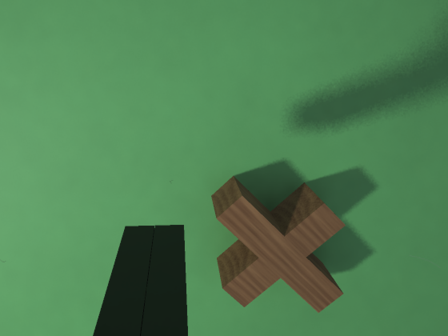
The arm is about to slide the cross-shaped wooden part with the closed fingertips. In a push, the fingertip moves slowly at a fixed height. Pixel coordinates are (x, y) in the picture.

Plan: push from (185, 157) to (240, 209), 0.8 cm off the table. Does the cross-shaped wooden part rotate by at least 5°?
No
